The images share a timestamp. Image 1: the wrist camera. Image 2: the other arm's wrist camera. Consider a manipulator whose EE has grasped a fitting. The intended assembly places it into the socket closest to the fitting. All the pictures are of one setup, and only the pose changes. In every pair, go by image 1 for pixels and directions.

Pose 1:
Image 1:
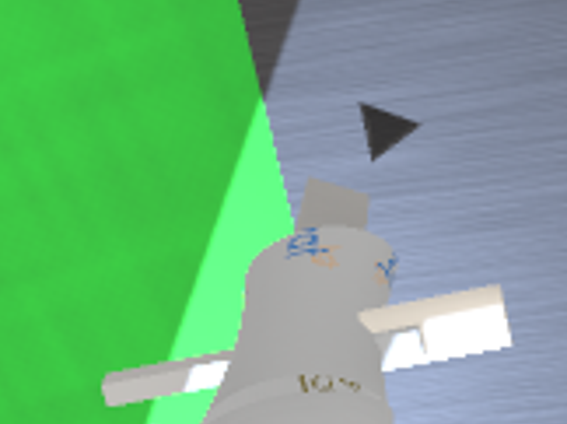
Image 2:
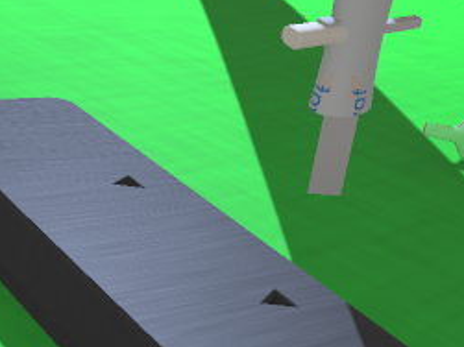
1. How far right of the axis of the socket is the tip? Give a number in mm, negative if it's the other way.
-2.8
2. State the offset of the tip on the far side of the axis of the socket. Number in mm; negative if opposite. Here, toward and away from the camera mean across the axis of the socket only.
-2.2
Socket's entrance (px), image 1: (384, 129)
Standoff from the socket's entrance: 23.4 mm

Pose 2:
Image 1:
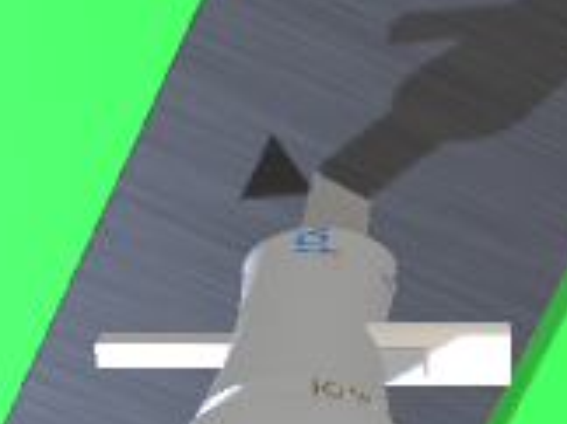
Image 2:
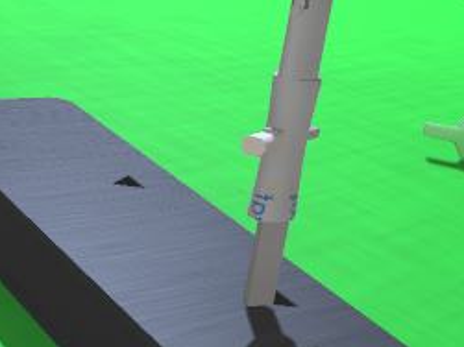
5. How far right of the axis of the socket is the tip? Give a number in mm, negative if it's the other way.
4.9
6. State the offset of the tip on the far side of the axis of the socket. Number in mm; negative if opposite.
3.1
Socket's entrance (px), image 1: (276, 175)
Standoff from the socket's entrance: 0.5 mm
